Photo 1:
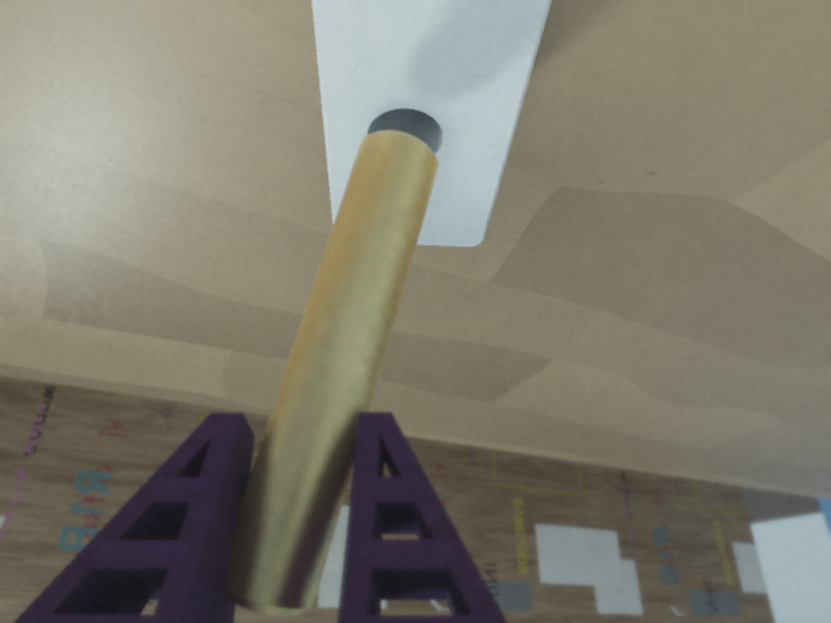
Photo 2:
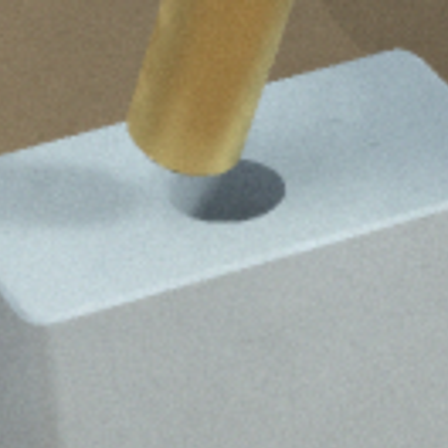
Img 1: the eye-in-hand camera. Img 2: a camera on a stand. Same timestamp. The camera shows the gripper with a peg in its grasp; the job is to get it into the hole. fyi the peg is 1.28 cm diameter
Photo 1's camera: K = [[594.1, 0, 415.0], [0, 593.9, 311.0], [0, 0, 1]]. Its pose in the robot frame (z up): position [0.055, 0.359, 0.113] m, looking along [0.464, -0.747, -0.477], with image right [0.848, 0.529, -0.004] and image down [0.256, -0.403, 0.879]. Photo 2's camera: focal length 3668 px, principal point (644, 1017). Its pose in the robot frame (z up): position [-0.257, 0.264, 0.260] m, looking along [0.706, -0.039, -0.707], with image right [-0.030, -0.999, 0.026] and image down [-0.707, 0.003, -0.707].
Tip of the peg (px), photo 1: (401, 150)
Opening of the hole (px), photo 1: (404, 137)
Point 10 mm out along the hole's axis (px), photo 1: (404, 183)
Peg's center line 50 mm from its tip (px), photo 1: (303, 466)
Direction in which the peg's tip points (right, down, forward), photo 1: [0.26, -0.93, 0.27]
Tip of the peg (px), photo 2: (181, 143)
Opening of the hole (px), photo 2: (226, 190)
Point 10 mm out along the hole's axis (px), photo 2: (221, 109)
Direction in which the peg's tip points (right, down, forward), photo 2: [-0.34, 0.59, 0.73]
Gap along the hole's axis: 8 mm
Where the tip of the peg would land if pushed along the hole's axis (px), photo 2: (186, 205)
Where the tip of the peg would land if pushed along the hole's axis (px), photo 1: (402, 114)
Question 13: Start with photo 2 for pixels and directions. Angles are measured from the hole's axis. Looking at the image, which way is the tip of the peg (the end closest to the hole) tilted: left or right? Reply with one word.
left
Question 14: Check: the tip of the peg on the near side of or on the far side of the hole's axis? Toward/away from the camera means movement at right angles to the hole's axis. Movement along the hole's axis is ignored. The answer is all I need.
Near side
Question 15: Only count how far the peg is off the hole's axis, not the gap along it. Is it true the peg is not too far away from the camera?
Yes
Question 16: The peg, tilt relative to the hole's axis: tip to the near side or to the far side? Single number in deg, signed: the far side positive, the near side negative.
8
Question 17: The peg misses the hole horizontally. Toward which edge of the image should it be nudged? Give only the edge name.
right
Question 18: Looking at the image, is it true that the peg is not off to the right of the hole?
Yes
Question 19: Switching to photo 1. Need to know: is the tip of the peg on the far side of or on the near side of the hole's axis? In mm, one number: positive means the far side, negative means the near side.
-5
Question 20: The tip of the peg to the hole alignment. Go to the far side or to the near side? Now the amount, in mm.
Far side, 5 mm
